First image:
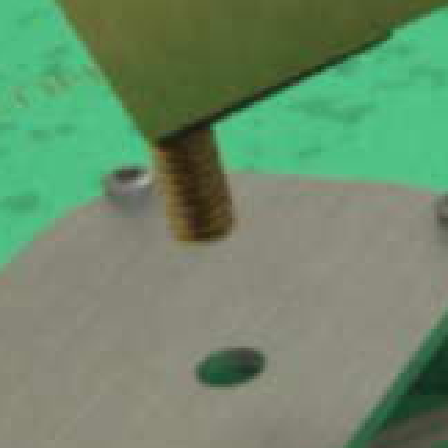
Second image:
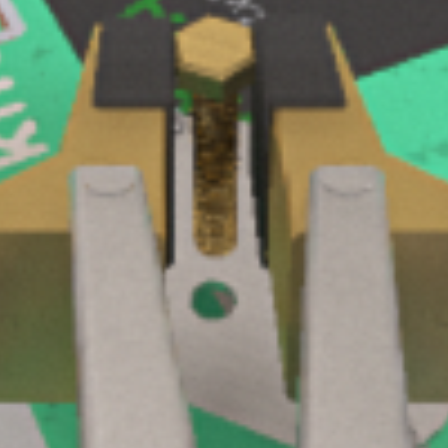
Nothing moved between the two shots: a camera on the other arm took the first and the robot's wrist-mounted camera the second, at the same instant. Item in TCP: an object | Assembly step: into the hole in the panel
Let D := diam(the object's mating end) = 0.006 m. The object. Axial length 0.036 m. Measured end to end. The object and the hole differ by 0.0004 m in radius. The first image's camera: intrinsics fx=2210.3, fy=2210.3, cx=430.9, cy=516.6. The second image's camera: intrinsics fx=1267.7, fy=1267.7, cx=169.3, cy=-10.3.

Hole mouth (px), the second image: [212, 300]
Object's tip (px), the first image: [205, 230]
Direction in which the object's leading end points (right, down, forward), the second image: [0.03, 0.76, 0.65]
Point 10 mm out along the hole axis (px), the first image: [208, 272]
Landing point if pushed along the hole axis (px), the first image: [236, 366]
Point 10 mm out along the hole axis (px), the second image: [214, 257]
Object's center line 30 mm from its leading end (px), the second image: [214, 82]
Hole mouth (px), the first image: [231, 367]
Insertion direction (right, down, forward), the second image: [0.00, 0.75, 0.66]
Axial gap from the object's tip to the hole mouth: 14.2 mm
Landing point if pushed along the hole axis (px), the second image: [213, 303]
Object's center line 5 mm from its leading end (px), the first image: [192, 180]
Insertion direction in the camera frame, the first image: [0.14, 0.80, 0.58]
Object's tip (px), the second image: [215, 241]
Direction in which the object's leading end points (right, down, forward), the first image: [0.16, 0.78, 0.60]
